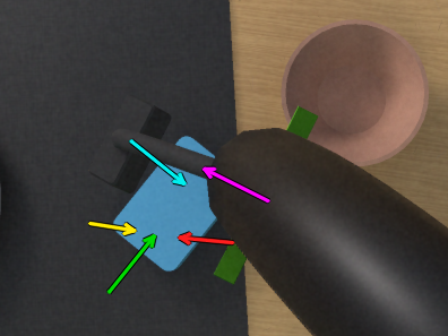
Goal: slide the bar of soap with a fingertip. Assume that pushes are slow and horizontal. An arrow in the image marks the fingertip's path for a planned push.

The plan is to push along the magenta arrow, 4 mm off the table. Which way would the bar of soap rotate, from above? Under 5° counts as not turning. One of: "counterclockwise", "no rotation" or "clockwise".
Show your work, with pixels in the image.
The push goes from (268, 200) to (204, 168).
In the image, it goes mostly left.
The center of mass is at (179, 204).
The push's line passes above the center of mass.
Pushing left, above the center of mass, turns it counterclockwise.
Answer: counterclockwise
